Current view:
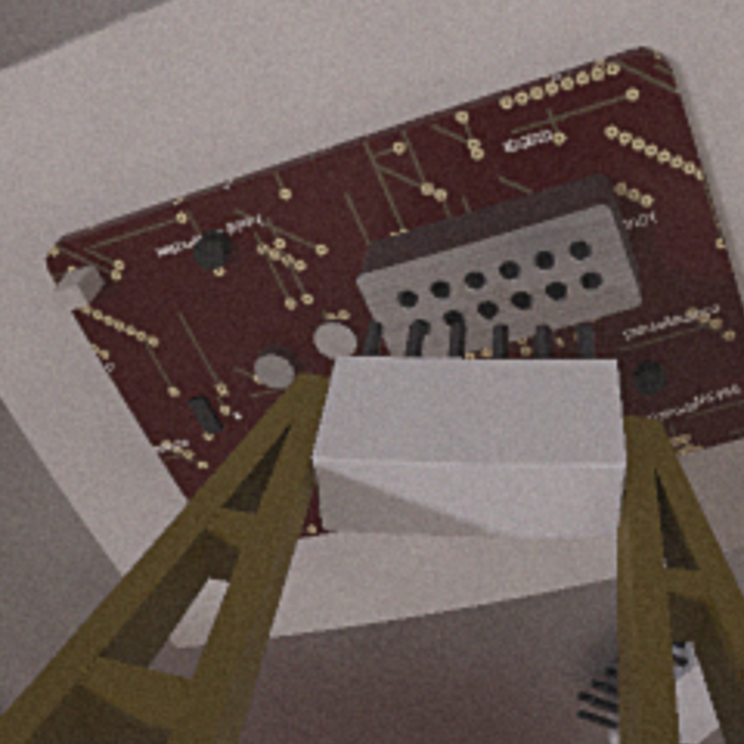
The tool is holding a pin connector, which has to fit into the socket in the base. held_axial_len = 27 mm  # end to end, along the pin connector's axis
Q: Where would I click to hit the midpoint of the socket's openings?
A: [498, 291]

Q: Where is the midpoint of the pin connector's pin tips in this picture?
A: [480, 345]

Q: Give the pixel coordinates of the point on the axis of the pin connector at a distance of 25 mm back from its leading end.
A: [469, 492]

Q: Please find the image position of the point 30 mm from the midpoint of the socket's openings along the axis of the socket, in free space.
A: [481, 424]

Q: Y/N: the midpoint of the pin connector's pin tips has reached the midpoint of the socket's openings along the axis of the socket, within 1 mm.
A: No

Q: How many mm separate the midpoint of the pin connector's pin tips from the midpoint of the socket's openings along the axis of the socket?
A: 18.4 mm

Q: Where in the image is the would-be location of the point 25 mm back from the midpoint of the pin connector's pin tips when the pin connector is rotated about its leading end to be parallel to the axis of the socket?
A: [461, 479]

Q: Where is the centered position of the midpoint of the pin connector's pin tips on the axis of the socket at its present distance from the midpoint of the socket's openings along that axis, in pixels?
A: [489, 367]

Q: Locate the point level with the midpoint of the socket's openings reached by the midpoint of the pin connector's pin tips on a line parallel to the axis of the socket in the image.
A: [490, 271]

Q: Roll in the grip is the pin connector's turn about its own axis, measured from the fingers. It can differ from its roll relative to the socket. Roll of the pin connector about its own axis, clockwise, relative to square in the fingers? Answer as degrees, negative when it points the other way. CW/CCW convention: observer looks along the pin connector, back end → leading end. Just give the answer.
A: -6.4

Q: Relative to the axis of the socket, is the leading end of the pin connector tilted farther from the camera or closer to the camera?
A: Closer

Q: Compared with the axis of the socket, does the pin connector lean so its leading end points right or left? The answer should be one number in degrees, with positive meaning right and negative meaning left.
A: -2.4

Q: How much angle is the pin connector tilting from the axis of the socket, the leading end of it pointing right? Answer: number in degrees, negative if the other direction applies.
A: -2.4

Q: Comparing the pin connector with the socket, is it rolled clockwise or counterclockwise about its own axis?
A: Clockwise

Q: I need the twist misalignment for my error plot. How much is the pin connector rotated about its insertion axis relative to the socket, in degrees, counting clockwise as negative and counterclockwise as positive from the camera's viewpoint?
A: -19.8°

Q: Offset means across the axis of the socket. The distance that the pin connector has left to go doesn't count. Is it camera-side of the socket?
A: Yes.

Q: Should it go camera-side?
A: No.

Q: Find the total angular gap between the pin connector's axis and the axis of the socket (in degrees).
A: 4.6°
